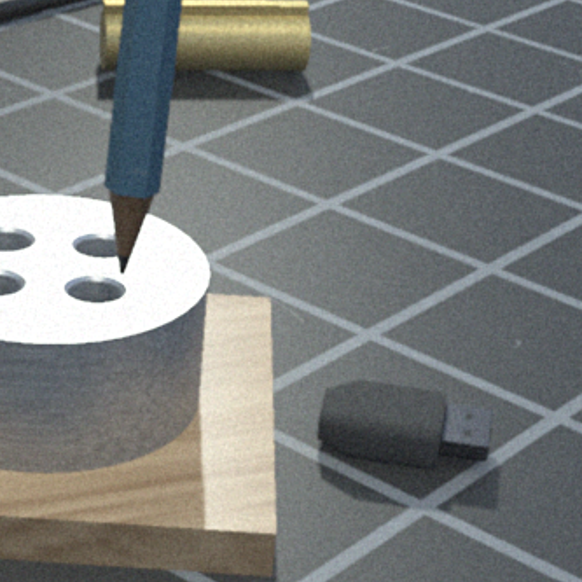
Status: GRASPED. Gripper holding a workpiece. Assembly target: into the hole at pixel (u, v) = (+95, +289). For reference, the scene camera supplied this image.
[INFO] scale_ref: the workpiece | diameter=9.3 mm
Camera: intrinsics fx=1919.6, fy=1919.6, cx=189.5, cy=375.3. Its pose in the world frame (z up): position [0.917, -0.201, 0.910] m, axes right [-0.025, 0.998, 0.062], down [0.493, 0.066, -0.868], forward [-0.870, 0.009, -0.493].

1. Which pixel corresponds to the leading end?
(122, 274)
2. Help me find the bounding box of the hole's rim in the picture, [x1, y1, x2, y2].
[67, 276, 122, 301]
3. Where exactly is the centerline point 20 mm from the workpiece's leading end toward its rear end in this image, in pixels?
(135, 158)
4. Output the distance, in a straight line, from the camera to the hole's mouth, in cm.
33.7 cm
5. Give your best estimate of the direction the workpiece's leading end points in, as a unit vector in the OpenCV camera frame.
[-0.12, 0.92, 0.36]
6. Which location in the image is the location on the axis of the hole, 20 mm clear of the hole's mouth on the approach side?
(99, 184)
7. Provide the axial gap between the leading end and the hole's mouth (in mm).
9.6
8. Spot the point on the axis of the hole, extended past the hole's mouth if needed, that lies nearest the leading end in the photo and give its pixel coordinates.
(97, 239)
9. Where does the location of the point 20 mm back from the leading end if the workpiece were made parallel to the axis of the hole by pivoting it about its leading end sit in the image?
(127, 163)
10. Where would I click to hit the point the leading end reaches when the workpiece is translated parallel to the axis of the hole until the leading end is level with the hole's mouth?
(119, 324)
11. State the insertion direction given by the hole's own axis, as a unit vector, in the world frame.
[0.00, 0.00, -1.00]
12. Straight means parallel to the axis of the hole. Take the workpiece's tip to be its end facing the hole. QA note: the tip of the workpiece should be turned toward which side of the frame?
Right
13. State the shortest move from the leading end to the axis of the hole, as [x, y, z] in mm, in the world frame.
[-12.6, -5.0, 0.0]
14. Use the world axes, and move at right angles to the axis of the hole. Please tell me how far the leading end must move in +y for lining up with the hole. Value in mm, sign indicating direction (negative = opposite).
-5.0
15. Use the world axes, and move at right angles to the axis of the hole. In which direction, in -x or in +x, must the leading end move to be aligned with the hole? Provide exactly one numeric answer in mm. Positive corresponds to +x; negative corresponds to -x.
-12.6
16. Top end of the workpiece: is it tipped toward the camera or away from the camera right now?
away
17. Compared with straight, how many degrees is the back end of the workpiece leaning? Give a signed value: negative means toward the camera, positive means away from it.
+8°
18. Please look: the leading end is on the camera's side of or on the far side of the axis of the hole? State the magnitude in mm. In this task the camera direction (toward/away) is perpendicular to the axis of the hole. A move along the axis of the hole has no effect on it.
12.8 mm to the camera's side
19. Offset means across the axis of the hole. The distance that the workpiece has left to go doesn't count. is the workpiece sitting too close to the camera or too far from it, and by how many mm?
too close to the camera, 12.8 mm
